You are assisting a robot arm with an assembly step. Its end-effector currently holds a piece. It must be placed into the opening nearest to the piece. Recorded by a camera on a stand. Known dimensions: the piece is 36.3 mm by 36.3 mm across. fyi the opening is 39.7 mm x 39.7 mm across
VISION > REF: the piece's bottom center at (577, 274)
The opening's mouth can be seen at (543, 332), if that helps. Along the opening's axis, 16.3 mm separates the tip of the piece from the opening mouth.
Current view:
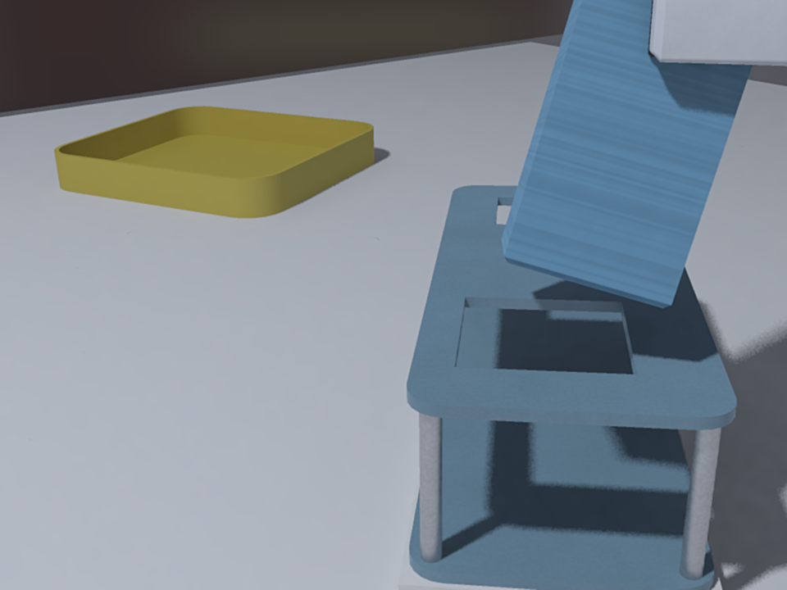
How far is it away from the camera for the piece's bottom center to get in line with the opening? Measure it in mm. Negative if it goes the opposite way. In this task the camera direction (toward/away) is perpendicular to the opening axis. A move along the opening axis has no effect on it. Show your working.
Bottom at (577, 274), opening at (543, 332)
Gap along the axis ≈ 16.3 mm
Pushed straight in, it lands at (573, 339)
Its miss has a component of 5.1 px towards the camera
Scale that way ≈ 1.81 px/mm
Offset = 5.1 / 1.81 = 2.8 mm
Answer: 2.8
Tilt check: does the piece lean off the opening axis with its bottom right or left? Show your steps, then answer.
Bottom at (577, 274)
30 mm back along its center line: (618, 146)
If it were straight, that would be at (585, 146)
The difference has a component of 34.5 px right
At about 4.65 px/mm, that's 34.5 / 4.65 = 7.4 mm
Its back end leans asin(7.4 / 30) = 14° that way, so its bottom points left
Answer: Left
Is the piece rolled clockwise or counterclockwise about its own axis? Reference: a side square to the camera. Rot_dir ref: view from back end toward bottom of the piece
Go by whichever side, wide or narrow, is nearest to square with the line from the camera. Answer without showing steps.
Counterclockwise
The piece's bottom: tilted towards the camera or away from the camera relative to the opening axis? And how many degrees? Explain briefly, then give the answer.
If it were straight, the piece would be seen about 68° from end-on
It's seen about 84° from end-on
Its back end leans 84 - 68 = 16° away from the camera, so its bottom points towards the camera
Answer: Towards, 16 degrees
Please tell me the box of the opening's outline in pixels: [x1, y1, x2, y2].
[454, 296, 637, 374]
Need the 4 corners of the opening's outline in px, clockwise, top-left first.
(465, 296), (621, 301), (637, 374), (454, 367)
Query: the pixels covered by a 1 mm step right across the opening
4.2
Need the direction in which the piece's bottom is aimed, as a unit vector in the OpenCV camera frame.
[-0.27, 0.95, 0.17]
